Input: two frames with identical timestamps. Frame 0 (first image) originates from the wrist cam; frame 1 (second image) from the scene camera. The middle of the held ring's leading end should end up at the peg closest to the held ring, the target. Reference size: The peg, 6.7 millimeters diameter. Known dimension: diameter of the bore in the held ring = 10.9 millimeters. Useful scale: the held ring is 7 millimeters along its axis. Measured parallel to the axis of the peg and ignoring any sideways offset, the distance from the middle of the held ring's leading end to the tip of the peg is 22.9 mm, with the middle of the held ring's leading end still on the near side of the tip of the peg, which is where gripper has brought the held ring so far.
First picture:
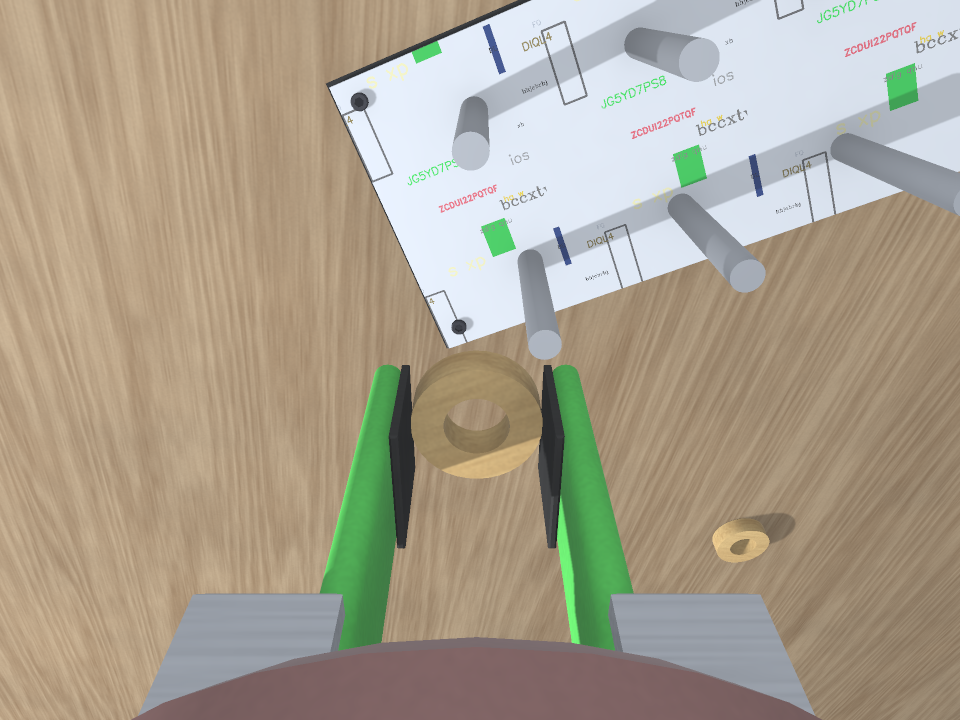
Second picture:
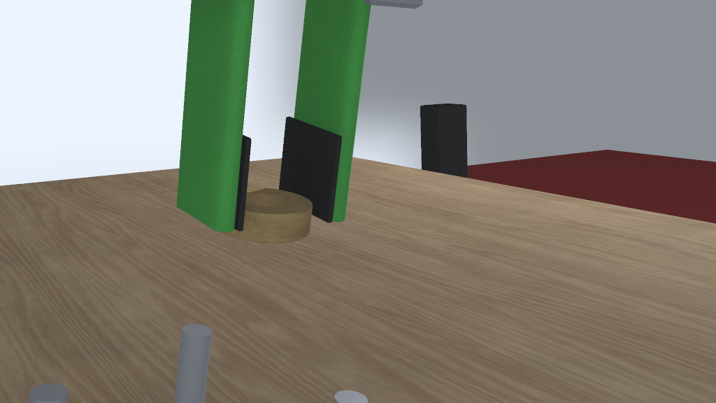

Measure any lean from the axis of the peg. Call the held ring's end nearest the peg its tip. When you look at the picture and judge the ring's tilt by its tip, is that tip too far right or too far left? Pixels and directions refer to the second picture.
The tip is too far right.

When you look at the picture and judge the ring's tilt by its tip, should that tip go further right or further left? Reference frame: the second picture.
The tip should go further left.

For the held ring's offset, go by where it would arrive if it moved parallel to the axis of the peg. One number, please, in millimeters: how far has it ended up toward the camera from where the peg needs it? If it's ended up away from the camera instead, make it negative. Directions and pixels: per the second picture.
-7 mm

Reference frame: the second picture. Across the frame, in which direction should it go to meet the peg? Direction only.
left

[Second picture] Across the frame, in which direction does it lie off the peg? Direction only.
right

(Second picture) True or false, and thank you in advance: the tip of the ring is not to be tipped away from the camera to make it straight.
False
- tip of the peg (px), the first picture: [545, 344]
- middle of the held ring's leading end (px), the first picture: [476, 404]
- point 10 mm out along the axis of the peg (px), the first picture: [549, 368]
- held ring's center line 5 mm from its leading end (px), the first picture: [476, 421]
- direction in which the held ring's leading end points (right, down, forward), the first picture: [0.00, -0.49, 0.87]
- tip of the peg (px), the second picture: [197, 330]
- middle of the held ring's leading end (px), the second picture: [261, 228]
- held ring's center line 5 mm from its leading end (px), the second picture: [263, 206]
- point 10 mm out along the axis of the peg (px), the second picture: [201, 288]
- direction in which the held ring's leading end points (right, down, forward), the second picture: [-0.12, 0.96, 0.25]
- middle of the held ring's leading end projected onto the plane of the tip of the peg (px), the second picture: [249, 321]
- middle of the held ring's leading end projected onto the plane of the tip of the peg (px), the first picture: [477, 345]

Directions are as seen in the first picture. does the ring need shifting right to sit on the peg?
yes
